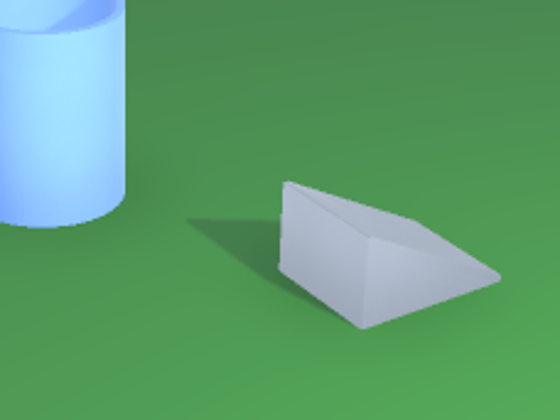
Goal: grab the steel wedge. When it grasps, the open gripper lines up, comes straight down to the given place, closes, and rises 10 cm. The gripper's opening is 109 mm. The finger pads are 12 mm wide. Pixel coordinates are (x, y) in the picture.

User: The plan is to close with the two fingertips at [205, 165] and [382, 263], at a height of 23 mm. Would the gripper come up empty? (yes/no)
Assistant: yes
